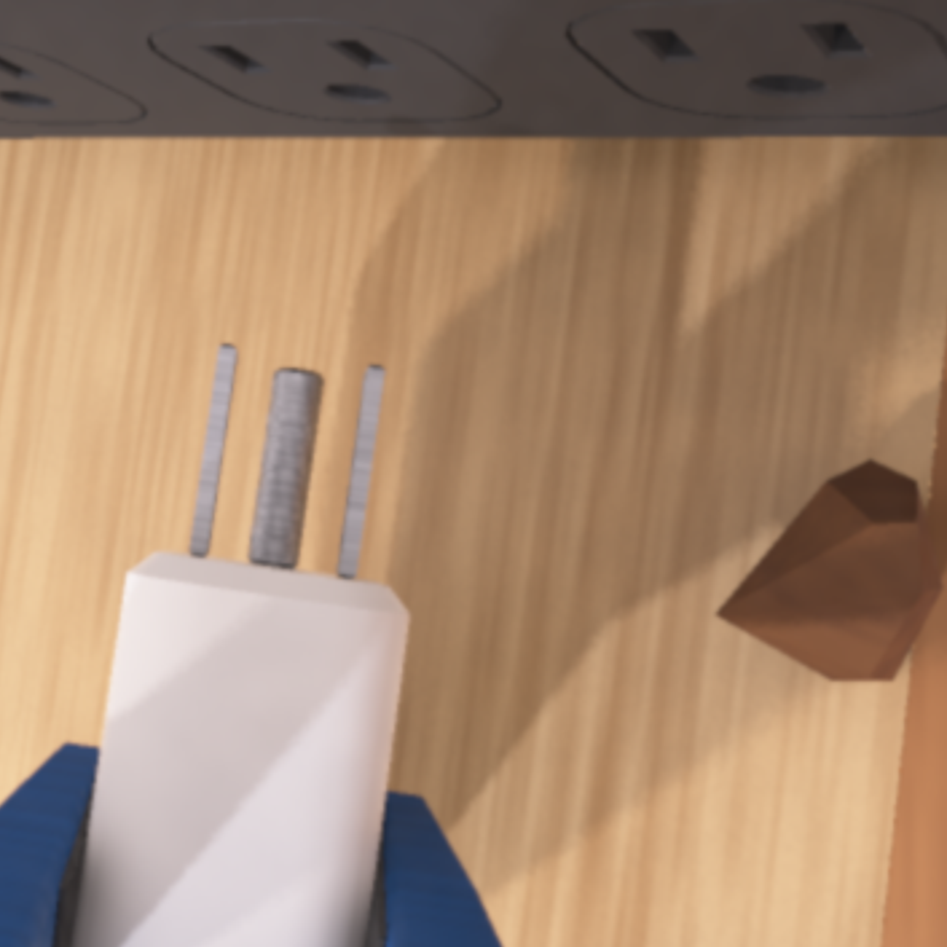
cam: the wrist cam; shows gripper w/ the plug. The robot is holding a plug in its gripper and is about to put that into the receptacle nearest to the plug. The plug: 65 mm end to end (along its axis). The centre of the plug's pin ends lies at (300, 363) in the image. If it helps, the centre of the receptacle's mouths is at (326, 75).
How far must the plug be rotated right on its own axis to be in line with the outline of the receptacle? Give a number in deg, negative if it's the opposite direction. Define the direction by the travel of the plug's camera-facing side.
-31

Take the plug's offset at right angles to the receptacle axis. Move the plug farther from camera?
No

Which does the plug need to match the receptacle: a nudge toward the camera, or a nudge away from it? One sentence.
It needs a nudge toward the camera.

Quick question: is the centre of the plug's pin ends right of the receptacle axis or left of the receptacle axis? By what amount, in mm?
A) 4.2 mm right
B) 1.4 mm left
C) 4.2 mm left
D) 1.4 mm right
D

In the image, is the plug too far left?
No
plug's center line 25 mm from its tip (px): (261, 643)
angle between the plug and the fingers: 73 deg
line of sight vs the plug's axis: 84 deg
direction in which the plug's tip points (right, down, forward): [0.14, -0.99, 0.09]
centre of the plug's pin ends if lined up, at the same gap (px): (285, 359)
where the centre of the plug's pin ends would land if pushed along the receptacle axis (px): (341, 83)
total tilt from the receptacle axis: 0 deg
